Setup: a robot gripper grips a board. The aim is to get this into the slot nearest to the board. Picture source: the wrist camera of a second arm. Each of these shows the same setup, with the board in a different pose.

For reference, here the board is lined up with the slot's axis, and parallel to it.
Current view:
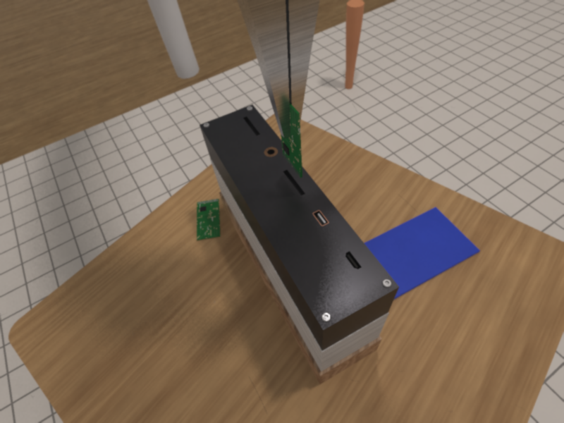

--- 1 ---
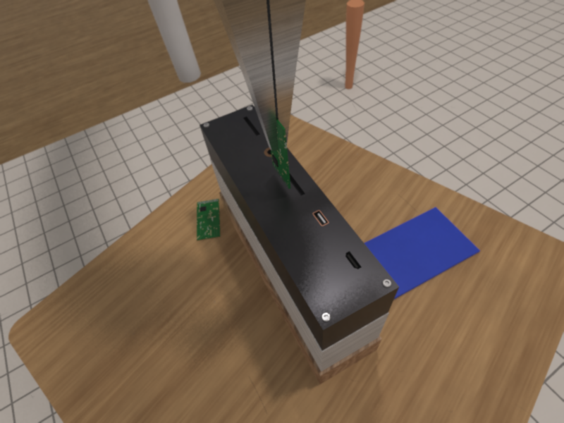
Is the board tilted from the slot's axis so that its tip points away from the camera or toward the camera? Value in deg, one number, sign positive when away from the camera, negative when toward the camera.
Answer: 0

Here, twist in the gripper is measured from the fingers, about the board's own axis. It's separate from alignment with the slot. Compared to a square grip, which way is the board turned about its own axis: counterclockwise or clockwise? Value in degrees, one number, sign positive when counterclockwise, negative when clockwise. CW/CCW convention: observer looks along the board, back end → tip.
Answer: 0

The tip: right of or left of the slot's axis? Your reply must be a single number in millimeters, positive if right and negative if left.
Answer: -9.1

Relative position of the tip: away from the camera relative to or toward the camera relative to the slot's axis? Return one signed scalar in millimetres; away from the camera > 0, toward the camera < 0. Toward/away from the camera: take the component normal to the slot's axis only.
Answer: -1.1
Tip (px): (281, 177)
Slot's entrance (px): (293, 182)
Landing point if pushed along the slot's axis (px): (282, 184)
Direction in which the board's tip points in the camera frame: [0.08, 0.60, 0.80]

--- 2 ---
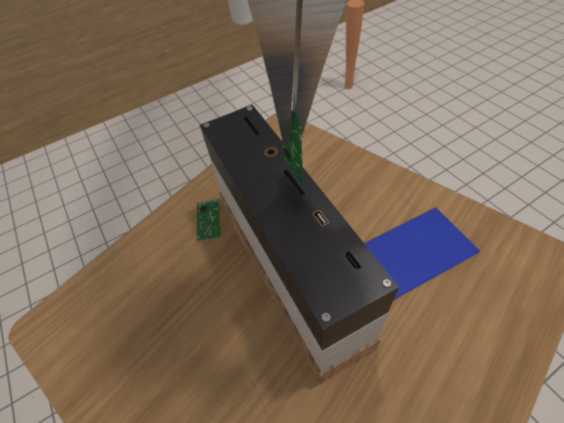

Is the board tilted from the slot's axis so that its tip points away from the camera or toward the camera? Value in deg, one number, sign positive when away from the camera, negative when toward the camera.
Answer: 0

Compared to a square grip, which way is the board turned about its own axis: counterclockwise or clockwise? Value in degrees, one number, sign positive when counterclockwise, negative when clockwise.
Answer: 16

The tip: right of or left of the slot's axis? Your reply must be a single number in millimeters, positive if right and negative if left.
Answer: 0.2

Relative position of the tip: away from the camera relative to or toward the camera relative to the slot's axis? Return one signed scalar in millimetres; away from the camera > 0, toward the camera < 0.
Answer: -0.1
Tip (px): (293, 170)
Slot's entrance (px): (293, 182)
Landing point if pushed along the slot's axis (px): (294, 182)
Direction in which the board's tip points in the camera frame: [0.07, 0.60, 0.79]

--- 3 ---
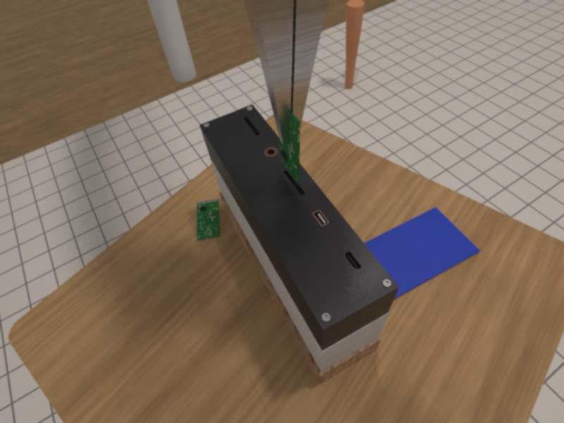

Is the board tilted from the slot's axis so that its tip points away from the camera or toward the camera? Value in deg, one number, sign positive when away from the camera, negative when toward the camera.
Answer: -1

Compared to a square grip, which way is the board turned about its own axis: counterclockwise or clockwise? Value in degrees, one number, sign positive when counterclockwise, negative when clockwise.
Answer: 0

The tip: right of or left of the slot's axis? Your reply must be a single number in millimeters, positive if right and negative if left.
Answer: -2.6

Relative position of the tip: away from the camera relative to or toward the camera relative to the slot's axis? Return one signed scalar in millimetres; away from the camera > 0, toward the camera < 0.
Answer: 0.6
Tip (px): (289, 172)
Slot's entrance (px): (293, 182)
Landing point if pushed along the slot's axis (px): (290, 181)
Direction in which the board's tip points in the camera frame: [0.03, 0.62, 0.79]

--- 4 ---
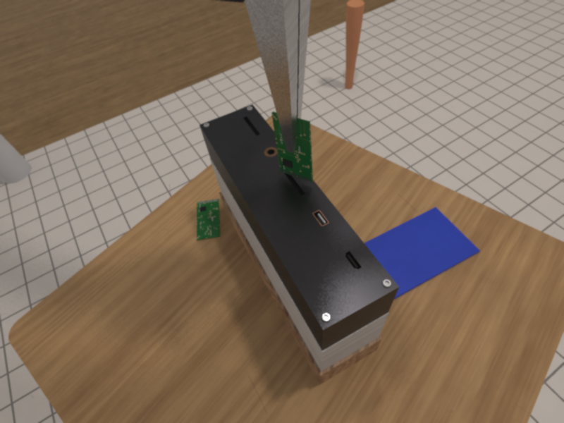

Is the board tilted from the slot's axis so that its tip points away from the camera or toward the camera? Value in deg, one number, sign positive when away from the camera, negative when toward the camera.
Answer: 0

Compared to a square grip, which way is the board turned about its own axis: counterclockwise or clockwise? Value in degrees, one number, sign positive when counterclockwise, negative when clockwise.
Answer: -8

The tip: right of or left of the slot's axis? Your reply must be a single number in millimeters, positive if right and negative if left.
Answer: 2.5

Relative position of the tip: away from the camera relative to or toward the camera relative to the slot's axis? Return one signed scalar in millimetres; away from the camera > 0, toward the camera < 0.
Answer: 0.5
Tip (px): (296, 176)
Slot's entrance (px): (293, 182)
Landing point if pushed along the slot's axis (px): (296, 181)
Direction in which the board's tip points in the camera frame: [0.10, 0.60, 0.80]
